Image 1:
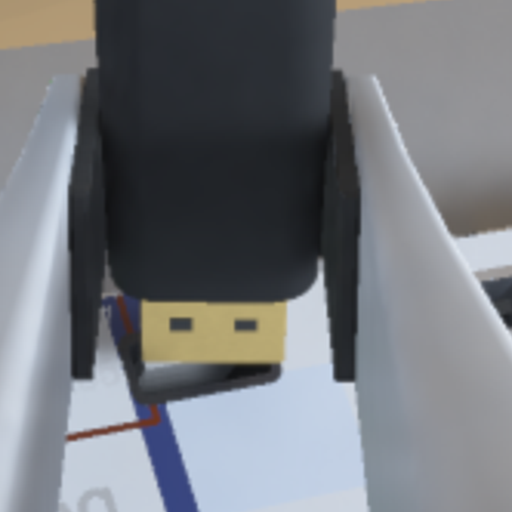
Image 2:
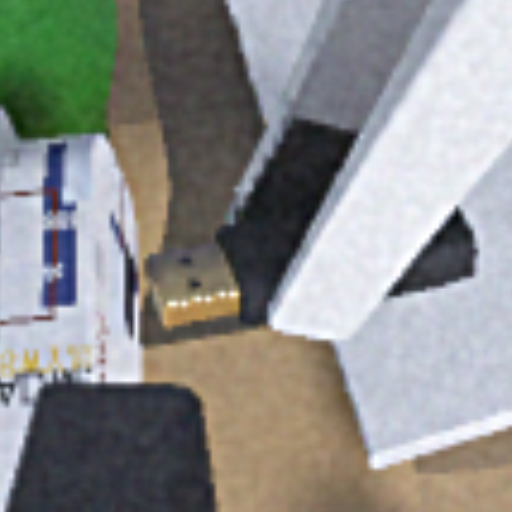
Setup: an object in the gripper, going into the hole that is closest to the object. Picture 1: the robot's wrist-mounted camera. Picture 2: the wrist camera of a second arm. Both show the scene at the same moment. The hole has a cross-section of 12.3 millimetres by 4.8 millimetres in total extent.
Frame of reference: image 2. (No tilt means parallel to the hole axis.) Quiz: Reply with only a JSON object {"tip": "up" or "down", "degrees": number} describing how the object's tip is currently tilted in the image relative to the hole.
{"tip": "down", "degrees": 5}
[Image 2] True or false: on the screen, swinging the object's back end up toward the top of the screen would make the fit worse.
True
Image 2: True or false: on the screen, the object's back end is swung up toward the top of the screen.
True
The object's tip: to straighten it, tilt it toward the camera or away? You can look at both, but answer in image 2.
Away, by 19°.
